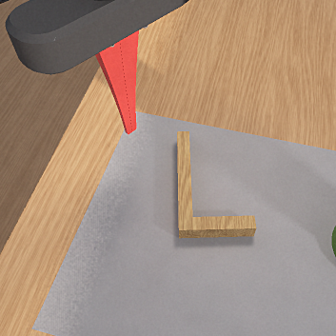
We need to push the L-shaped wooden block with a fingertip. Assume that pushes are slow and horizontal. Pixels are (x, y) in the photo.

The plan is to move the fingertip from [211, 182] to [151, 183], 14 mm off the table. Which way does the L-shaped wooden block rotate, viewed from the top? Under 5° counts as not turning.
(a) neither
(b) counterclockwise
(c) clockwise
b
